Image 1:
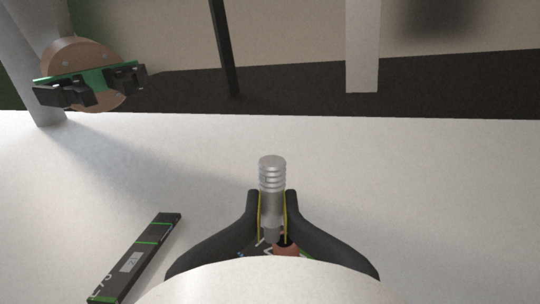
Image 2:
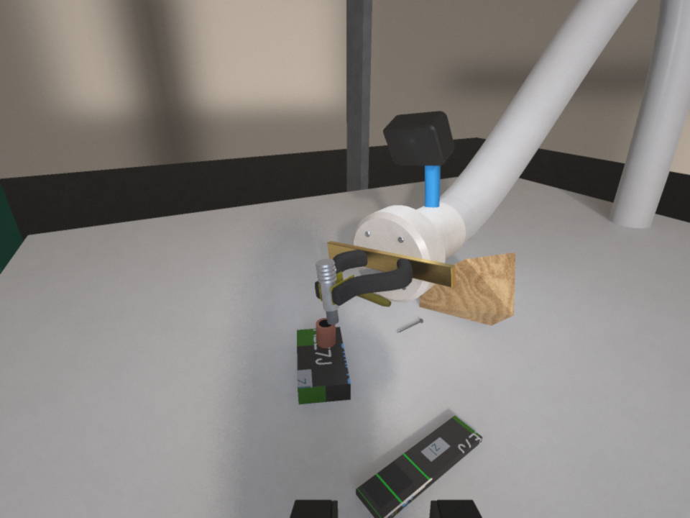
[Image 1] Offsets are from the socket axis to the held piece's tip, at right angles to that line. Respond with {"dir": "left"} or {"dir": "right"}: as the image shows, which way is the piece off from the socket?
{"dir": "left"}

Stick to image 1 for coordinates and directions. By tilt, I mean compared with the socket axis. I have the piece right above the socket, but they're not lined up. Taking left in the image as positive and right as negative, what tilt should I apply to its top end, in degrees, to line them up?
7°
